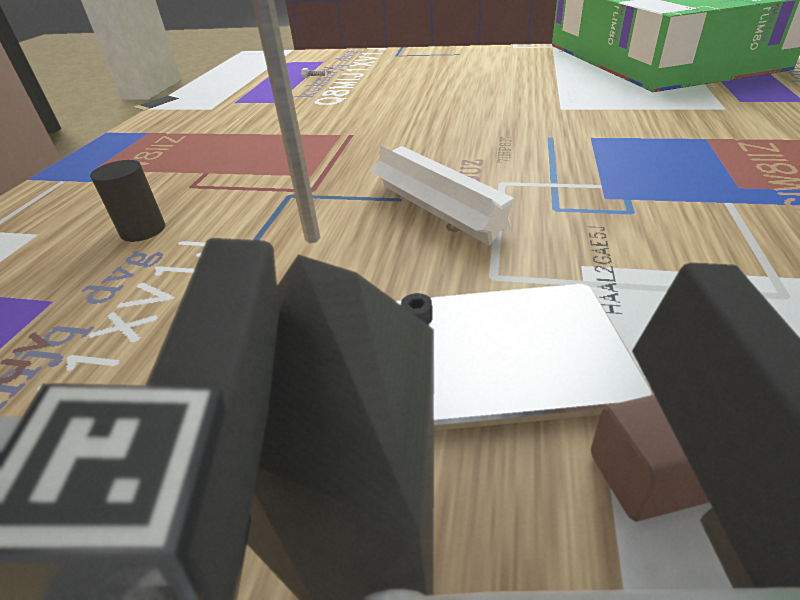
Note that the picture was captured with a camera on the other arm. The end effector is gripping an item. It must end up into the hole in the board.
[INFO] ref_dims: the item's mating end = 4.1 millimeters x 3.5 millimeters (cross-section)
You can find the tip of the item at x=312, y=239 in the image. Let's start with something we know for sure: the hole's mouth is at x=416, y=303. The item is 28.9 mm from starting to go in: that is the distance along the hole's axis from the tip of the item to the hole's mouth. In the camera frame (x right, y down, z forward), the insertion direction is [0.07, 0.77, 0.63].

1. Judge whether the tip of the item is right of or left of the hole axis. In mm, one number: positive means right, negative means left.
-26
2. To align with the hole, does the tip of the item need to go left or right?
Right
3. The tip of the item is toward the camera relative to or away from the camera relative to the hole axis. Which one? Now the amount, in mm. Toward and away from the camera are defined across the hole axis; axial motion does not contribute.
4 mm toward
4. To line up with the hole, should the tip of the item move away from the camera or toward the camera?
Away
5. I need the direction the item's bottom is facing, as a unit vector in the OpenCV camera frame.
[0.07, 0.77, 0.63]
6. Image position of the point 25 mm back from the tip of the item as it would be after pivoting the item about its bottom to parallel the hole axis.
x=293, y=146
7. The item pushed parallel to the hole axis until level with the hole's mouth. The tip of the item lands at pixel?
x=330, y=322
